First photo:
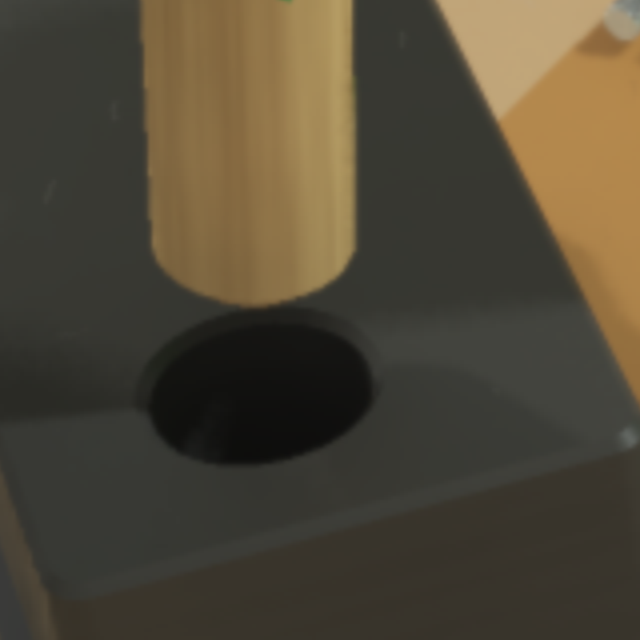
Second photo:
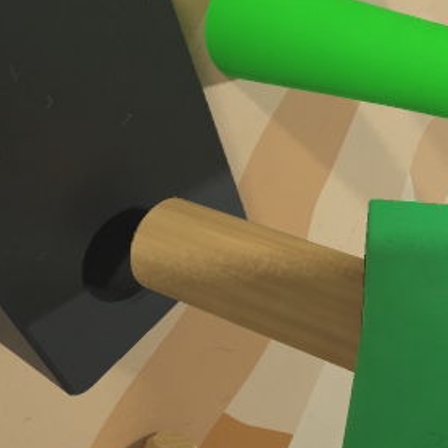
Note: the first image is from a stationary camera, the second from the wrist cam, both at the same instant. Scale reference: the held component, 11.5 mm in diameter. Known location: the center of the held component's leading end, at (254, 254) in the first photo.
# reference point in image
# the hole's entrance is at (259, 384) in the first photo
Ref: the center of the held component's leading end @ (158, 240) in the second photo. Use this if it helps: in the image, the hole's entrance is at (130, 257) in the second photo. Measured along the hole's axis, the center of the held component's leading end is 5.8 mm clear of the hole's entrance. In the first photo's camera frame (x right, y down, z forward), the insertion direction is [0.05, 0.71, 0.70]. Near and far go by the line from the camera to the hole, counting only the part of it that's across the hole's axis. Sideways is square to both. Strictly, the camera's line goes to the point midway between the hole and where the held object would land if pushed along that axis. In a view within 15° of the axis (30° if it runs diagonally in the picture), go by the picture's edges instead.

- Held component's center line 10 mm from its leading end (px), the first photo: (250, 114)
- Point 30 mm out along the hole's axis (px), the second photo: (308, 354)
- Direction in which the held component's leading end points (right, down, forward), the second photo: [-0.88, -0.25, 0.40]
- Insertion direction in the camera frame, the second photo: [-0.81, -0.29, 0.51]
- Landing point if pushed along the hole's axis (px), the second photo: (128, 225)
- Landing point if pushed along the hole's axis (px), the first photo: (269, 332)
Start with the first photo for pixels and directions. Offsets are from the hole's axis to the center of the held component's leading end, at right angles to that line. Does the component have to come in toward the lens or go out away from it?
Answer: in
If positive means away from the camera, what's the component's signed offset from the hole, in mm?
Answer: +4.6 mm
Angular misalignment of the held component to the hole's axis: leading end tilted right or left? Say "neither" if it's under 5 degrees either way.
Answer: Left
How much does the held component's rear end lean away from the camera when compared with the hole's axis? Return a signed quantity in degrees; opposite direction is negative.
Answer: -1.8
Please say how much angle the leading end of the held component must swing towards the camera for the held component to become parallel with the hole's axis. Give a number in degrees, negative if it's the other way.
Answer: 1.8
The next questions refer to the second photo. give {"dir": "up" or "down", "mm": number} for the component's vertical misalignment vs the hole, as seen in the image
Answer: {"dir": "up", "mm": 3.5}
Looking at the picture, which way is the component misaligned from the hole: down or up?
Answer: Up
